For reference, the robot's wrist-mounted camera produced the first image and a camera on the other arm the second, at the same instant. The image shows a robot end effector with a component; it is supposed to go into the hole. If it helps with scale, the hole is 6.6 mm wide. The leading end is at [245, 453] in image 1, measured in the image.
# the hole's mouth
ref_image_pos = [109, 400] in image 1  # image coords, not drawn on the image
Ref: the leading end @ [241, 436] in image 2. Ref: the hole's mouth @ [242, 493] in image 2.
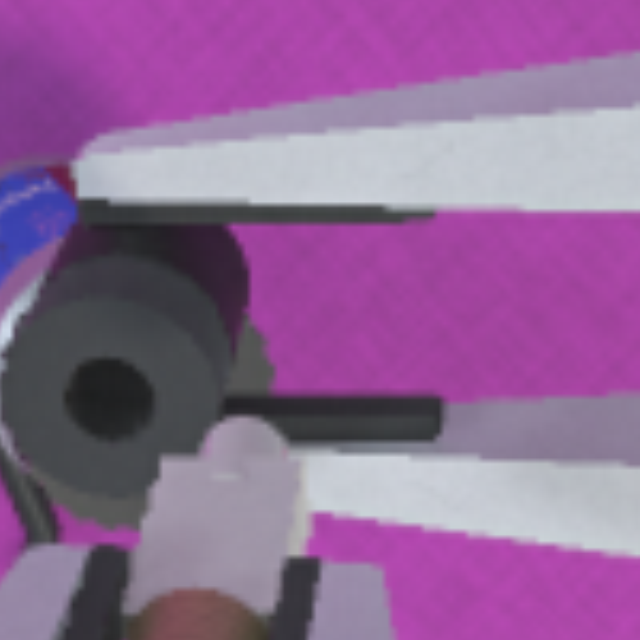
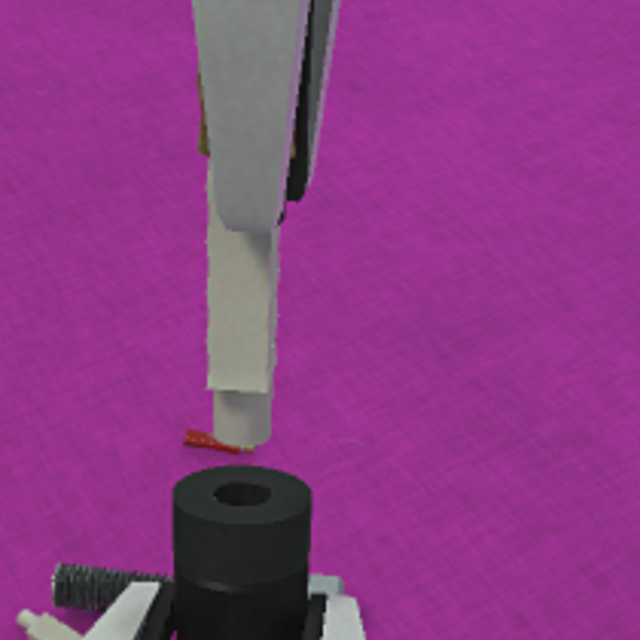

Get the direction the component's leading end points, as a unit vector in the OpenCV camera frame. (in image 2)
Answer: [-0.05, 0.86, 0.51]
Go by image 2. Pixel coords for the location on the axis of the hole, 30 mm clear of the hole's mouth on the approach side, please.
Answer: [245, 221]
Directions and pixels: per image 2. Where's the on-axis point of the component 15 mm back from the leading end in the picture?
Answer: [244, 285]
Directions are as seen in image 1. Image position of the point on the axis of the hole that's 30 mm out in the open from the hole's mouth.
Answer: [35, 604]
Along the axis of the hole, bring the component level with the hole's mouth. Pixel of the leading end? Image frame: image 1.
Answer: [261, 383]
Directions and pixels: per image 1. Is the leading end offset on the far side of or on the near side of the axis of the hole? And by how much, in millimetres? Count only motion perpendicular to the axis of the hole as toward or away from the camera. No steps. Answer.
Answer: Near side, 5.0 mm
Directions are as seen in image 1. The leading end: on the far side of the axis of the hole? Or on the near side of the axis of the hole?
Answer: Near side
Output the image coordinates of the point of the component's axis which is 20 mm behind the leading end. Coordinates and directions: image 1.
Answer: [212, 596]
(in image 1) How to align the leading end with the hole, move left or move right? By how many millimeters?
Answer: Left, 10.2 mm
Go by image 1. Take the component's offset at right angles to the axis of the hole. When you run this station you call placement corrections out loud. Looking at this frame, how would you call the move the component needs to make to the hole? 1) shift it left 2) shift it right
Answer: 1
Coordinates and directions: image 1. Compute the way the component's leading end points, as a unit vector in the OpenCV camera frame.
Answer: [0.06, -0.50, 0.86]
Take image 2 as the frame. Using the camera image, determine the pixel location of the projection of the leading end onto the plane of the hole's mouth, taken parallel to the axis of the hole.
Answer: [240, 538]
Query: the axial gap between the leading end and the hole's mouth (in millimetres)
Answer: 11.5 mm
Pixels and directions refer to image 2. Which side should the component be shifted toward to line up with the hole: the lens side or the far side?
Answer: the far side
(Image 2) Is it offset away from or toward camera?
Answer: Toward
